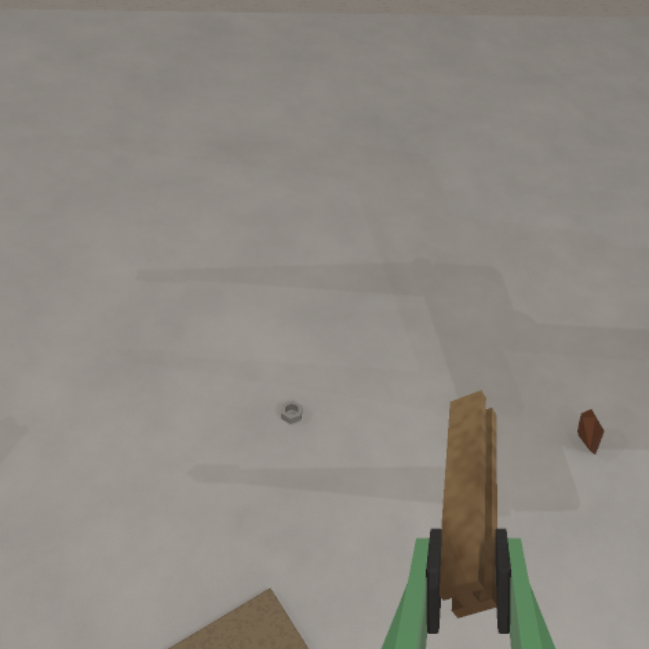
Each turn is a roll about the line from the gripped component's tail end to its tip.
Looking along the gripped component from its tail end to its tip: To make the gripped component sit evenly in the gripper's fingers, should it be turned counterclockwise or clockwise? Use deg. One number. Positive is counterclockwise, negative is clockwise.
-26
